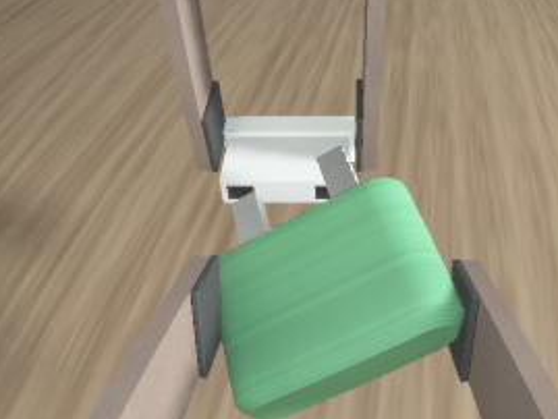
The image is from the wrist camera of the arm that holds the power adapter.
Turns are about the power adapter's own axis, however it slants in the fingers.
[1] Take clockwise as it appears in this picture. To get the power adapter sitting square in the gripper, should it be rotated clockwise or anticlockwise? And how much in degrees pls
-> 24.0 degrees clockwise
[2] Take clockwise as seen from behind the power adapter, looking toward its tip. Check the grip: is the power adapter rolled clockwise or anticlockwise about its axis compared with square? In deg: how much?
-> 24.0 degrees anticlockwise
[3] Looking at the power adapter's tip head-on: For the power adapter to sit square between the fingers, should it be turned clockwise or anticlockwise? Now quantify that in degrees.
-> 24.0 degrees anticlockwise
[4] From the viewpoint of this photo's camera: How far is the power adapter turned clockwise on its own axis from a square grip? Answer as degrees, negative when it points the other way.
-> -24.0
